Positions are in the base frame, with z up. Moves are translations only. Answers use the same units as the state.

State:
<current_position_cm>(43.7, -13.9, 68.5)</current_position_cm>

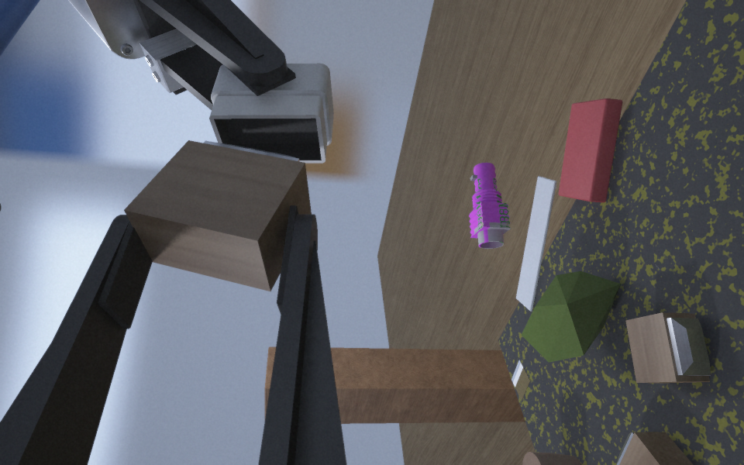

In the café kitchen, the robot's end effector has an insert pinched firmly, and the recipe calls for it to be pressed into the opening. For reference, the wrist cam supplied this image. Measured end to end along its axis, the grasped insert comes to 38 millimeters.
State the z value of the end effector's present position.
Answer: 68.5
